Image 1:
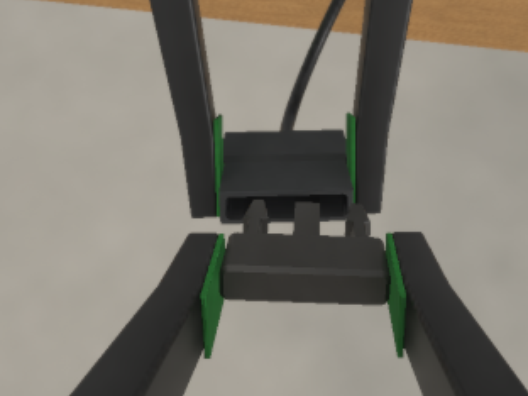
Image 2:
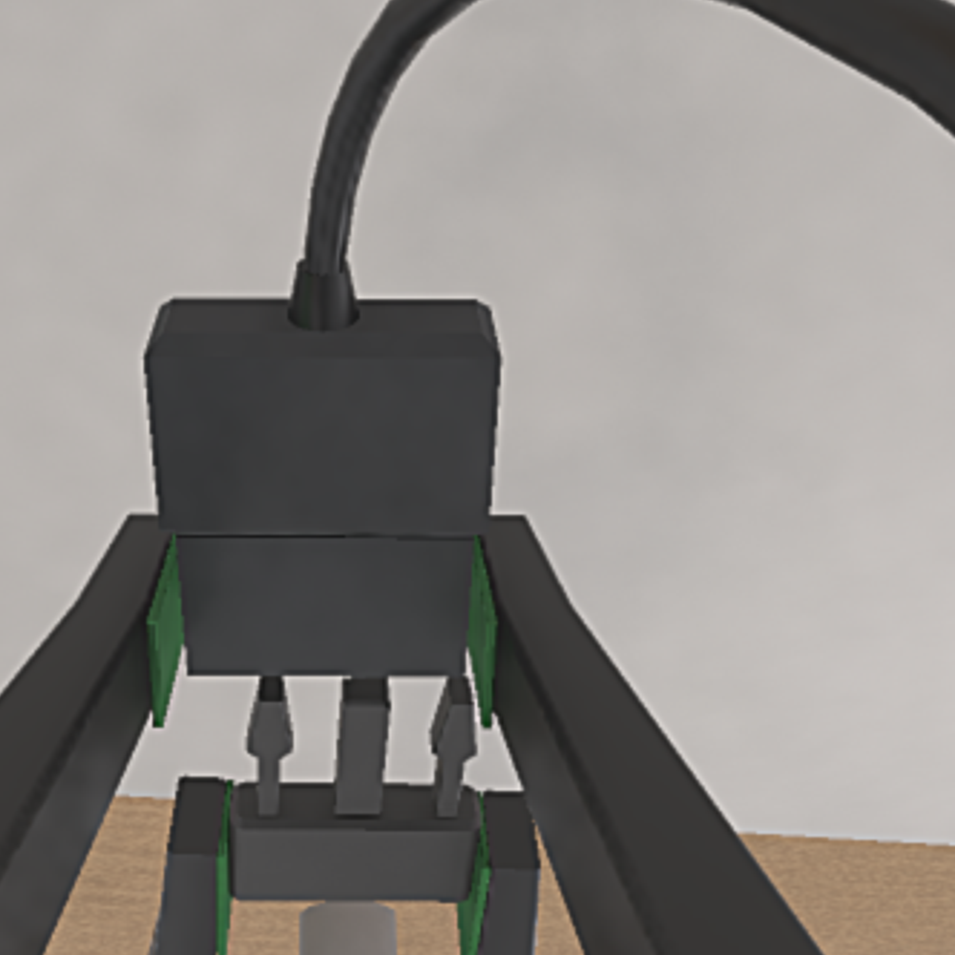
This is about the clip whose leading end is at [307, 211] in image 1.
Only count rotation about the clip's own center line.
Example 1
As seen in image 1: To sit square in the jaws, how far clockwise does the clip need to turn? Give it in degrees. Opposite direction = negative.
-2.7

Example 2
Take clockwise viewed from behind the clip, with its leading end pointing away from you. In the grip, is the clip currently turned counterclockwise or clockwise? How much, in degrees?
Clockwise, 2.7°

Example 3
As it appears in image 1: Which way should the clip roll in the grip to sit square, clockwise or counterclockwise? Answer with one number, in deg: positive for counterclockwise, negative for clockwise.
2.7

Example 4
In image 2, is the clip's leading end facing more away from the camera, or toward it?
Toward
